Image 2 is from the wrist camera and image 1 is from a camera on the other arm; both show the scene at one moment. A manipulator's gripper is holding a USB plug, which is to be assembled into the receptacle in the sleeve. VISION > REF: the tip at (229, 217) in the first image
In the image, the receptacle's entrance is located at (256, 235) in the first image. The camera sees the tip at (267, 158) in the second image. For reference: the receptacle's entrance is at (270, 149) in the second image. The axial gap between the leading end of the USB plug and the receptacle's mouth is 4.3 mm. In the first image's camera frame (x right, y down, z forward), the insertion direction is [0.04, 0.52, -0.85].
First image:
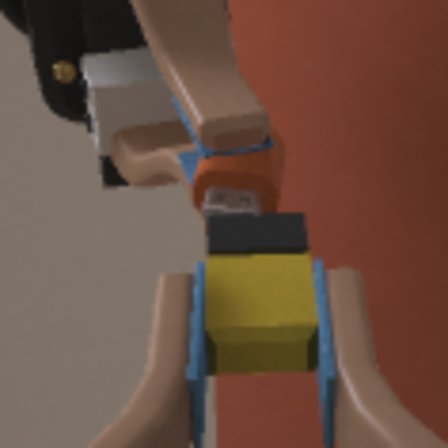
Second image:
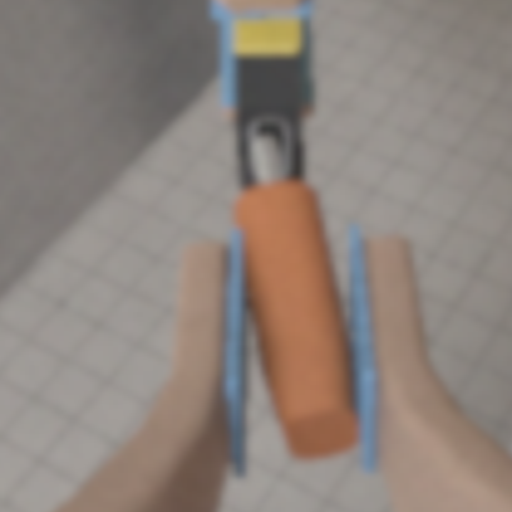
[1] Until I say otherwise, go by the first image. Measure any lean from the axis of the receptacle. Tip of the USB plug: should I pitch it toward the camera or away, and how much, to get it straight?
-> Away, 8.2°
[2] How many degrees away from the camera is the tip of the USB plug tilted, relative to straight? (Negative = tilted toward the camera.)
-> -8.2°
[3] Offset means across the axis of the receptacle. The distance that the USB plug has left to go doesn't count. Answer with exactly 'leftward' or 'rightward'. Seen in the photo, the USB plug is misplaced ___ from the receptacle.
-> leftward
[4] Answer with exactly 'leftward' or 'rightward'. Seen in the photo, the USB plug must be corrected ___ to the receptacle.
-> rightward
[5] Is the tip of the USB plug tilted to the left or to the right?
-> The tip is tilted to the left.
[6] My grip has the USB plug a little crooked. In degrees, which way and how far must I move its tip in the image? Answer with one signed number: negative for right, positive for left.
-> -6.0°
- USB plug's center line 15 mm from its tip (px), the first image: (240, 174)
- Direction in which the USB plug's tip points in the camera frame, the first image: [-0.06, 0.39, -0.92]
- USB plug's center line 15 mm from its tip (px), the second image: (292, 286)
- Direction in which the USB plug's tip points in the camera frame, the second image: [-0.19, -0.77, 0.61]
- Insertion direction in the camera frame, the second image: [-0.04, -0.71, 0.70]
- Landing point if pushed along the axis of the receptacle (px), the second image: (266, 127)
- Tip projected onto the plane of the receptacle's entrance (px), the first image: (230, 235)
